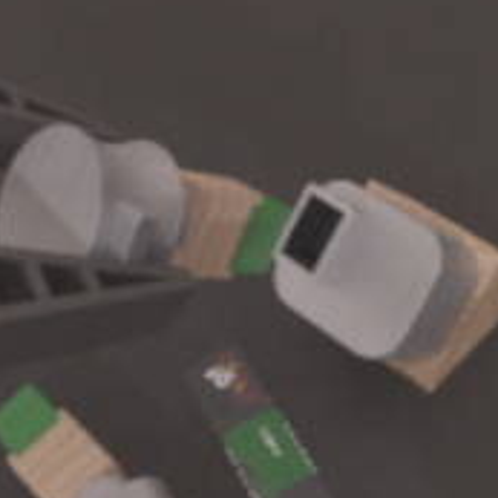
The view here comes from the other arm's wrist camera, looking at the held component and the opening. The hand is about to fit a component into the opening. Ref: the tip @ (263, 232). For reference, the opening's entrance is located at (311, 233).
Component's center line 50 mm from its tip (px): (150, 220)
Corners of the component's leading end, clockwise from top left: (259, 194), (291, 211), (267, 270), (235, 252)
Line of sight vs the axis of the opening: 34 deg
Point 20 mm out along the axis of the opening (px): (274, 220)
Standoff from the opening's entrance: 24.8 mm
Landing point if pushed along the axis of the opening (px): (310, 246)
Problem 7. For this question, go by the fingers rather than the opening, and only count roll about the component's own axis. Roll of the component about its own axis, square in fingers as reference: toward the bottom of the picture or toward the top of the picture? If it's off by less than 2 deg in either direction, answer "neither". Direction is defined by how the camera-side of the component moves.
Up
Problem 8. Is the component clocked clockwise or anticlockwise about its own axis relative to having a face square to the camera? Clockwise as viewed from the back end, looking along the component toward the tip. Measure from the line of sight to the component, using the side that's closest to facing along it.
Clockwise
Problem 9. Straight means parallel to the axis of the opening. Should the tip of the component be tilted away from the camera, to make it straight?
No
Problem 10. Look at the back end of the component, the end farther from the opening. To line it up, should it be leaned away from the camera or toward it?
Away
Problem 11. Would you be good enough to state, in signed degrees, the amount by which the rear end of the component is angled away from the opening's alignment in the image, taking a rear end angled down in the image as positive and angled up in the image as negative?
+6°
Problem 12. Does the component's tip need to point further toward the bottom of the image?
Yes
